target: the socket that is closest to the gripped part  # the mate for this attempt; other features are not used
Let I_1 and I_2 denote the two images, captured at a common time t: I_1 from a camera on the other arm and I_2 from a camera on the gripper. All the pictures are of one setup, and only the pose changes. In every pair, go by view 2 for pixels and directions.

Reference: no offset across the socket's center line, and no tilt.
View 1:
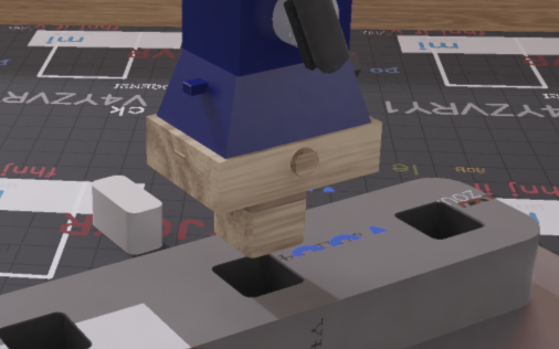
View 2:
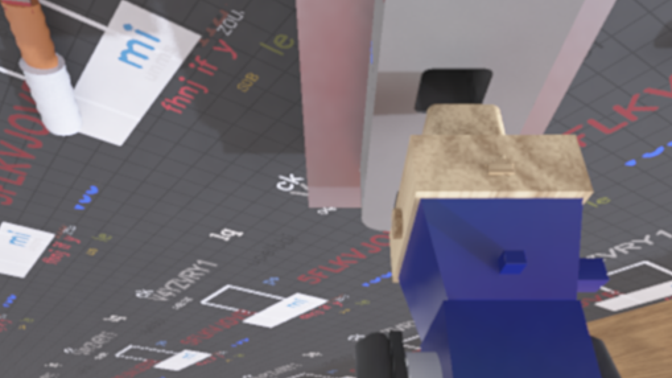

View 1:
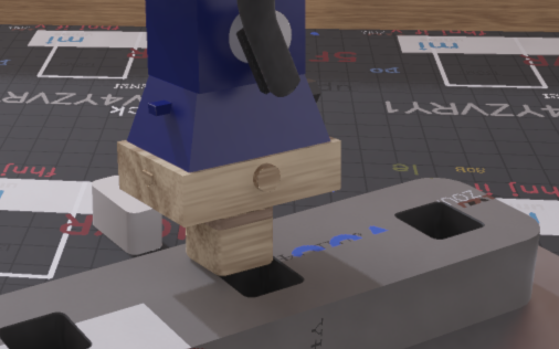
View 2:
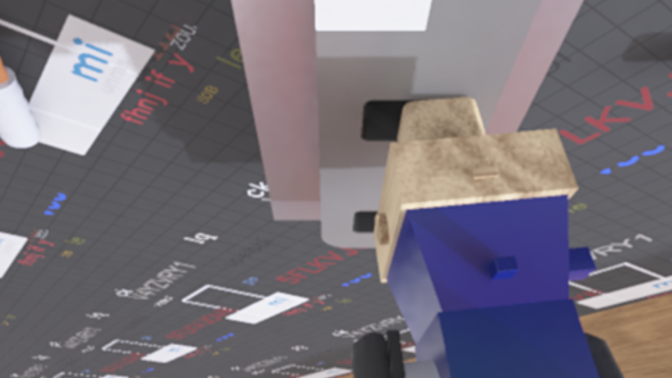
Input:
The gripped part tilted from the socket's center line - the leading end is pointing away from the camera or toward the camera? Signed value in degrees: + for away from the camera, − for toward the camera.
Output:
-3
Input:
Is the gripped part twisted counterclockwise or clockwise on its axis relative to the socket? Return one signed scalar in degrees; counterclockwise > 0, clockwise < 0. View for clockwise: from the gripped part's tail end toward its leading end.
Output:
0
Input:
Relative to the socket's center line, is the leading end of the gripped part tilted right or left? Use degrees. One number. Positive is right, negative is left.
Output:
-5
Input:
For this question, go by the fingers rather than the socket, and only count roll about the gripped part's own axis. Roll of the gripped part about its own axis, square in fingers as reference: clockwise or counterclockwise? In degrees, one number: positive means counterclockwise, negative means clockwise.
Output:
0
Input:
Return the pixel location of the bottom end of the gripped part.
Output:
(434, 118)
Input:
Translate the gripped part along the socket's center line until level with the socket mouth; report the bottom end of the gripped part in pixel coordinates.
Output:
(433, 114)

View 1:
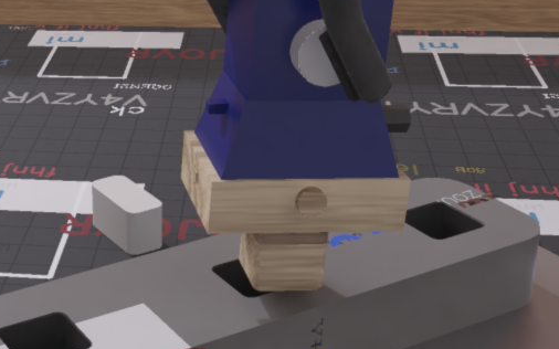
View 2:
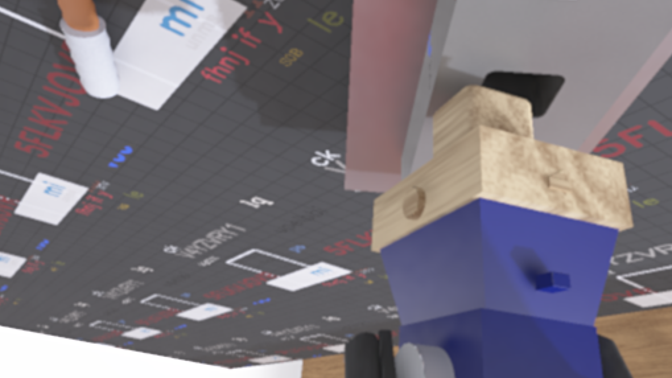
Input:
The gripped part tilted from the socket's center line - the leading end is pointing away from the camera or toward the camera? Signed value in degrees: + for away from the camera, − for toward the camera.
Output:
-4
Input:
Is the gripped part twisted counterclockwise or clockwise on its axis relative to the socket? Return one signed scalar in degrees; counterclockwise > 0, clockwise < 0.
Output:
-21
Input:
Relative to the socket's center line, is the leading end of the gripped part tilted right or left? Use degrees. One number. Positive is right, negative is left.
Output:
1
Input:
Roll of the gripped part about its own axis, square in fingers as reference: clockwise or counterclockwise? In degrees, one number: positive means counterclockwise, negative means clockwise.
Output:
-20
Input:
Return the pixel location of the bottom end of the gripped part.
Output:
(479, 108)
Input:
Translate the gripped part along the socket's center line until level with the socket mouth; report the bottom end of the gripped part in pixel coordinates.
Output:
(479, 93)

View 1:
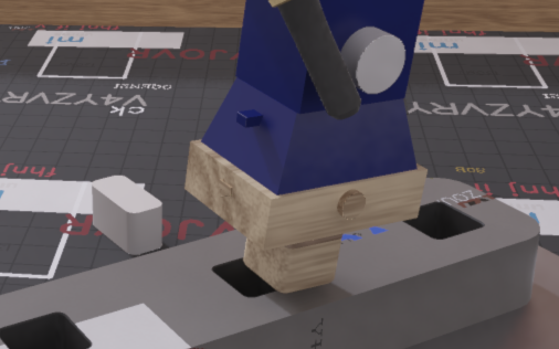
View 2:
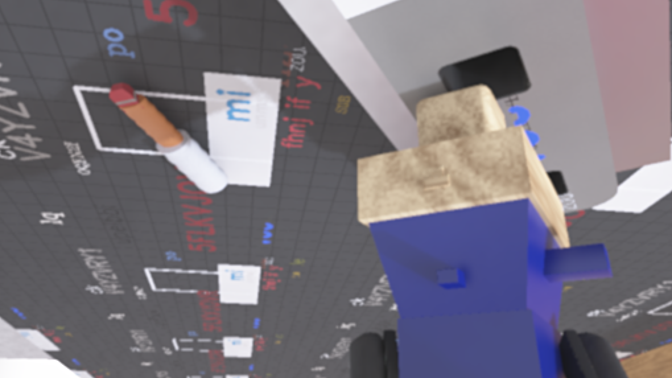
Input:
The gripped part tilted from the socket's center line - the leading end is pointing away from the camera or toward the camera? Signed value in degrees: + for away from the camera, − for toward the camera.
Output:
-6
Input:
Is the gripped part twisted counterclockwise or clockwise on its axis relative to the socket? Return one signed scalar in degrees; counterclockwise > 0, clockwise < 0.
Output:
1
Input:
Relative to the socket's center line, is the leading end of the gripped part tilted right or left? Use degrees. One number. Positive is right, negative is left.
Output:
3
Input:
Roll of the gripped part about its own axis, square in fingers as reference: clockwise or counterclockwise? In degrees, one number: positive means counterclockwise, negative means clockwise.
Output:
29
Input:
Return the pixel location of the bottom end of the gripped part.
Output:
(460, 108)
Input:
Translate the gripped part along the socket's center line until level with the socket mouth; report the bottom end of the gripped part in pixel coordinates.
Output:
(458, 97)
